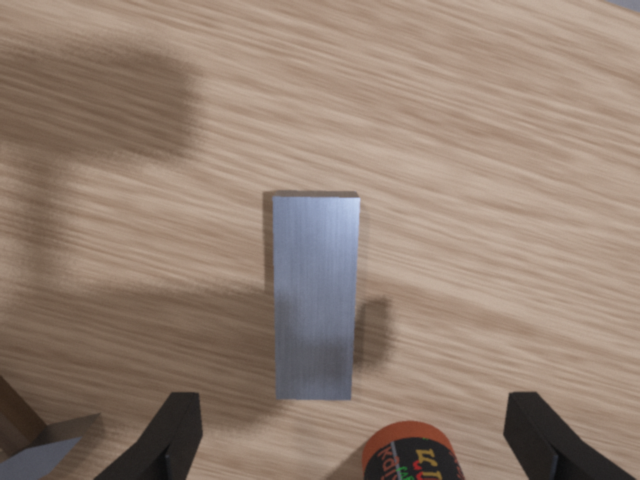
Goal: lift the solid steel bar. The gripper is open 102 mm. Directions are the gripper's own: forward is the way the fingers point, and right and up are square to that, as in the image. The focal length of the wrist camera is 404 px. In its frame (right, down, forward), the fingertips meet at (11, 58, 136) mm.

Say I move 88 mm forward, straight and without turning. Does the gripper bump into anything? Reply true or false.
false

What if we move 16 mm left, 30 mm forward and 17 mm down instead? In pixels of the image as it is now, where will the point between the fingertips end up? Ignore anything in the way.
(309, 399)

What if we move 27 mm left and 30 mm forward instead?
(280, 363)
